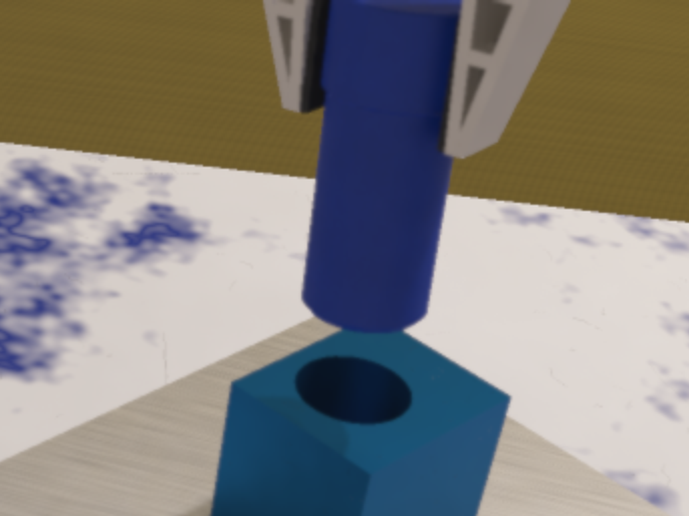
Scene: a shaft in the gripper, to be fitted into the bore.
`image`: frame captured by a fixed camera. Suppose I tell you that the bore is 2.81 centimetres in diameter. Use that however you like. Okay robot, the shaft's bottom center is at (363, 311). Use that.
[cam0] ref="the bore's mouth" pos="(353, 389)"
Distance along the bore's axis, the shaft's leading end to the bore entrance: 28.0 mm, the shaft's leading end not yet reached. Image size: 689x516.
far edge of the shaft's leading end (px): (368, 291)
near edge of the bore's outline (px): (346, 422)
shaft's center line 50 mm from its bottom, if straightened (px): (409, 92)
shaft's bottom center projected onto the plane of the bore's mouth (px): (340, 417)
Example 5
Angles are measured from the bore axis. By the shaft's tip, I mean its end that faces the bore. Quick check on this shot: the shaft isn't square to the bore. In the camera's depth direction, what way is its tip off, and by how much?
Toward the camera, 8°
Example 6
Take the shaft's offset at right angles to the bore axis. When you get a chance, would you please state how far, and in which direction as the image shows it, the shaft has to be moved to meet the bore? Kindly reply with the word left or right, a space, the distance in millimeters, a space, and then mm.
right 2 mm
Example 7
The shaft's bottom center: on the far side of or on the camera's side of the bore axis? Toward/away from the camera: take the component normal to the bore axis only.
camera's side
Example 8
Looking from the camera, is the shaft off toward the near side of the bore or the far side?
Near side
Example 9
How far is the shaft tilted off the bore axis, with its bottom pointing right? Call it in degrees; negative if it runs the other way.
4
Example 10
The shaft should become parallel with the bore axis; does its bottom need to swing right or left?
left
